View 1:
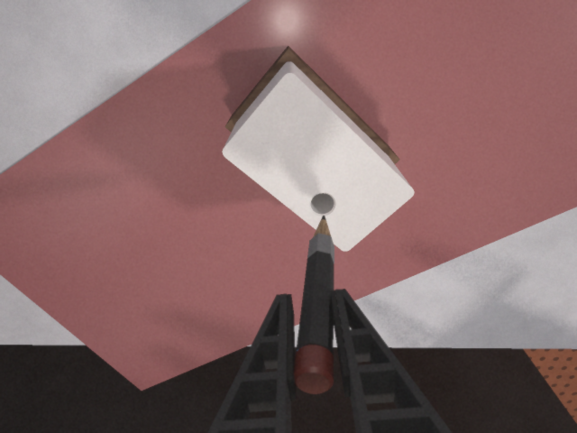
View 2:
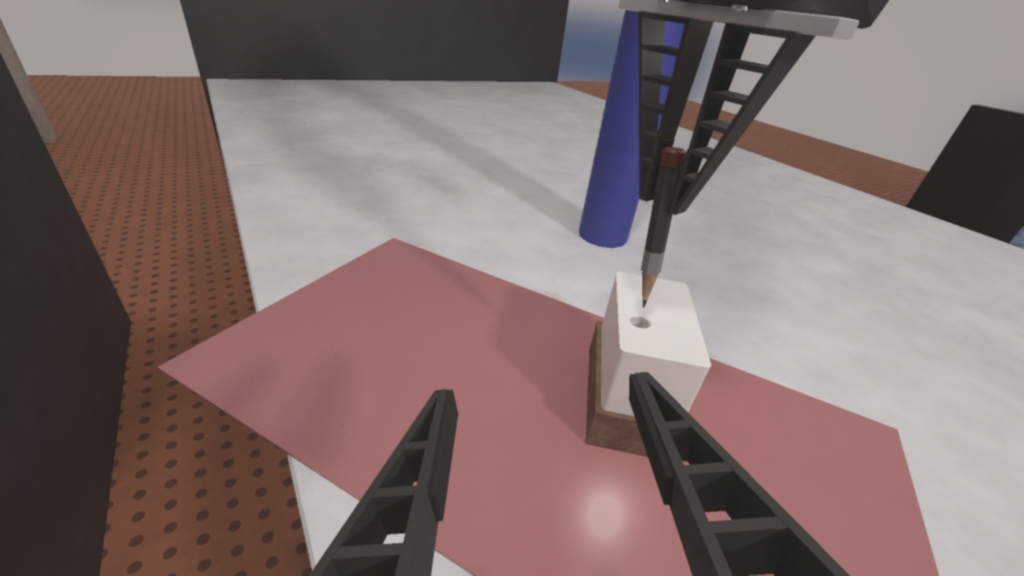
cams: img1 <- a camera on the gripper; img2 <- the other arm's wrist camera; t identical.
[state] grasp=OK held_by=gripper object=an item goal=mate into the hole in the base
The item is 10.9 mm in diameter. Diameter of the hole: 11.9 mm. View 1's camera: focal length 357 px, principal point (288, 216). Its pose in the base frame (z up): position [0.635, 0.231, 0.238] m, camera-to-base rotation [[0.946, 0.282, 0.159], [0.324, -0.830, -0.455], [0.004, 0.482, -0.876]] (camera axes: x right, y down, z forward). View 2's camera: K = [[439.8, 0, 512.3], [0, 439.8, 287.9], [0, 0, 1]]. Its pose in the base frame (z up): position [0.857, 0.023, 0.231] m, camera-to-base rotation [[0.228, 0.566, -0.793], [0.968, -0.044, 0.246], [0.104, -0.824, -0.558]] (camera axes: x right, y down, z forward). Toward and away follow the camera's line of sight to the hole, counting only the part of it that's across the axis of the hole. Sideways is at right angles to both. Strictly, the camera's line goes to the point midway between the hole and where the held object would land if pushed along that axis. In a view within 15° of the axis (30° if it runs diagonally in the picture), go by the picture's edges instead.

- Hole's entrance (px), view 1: (322, 204)
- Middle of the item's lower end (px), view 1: (323, 216)
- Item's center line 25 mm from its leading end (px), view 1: (321, 245)
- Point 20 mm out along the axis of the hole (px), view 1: (326, 224)
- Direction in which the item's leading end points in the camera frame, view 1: [0.12, -0.49, 0.86]
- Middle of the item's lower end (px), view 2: (643, 307)
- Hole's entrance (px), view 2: (640, 321)
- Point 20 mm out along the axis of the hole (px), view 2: (649, 293)
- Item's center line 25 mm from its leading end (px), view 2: (651, 268)
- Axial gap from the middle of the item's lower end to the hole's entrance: 10.5 mm
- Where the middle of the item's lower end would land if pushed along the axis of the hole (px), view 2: (638, 321)
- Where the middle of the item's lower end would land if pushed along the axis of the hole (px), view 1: (321, 206)
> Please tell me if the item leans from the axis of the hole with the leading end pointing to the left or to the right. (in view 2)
Right
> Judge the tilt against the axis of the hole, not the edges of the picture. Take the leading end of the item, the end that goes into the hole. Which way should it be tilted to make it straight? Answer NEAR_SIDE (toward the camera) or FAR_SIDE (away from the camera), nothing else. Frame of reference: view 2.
FAR_SIDE
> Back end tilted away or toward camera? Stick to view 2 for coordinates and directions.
away
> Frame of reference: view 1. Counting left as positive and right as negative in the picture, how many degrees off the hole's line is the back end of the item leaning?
7°
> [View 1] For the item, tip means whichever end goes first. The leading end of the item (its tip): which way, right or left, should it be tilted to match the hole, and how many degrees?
Left, 7°
